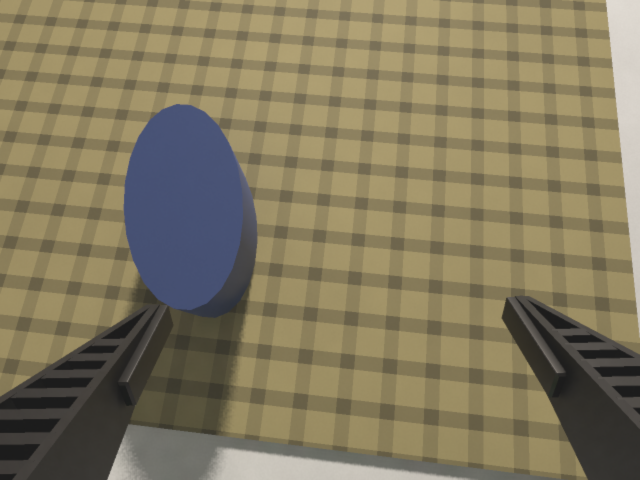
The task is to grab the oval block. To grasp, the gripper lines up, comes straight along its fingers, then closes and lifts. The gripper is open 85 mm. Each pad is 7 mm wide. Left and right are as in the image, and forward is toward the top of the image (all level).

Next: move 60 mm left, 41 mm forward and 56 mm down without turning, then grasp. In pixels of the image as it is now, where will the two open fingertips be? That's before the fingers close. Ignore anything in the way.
(89, 229) and (290, 223)

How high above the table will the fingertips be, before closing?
20 mm

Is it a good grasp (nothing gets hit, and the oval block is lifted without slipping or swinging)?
Yes.
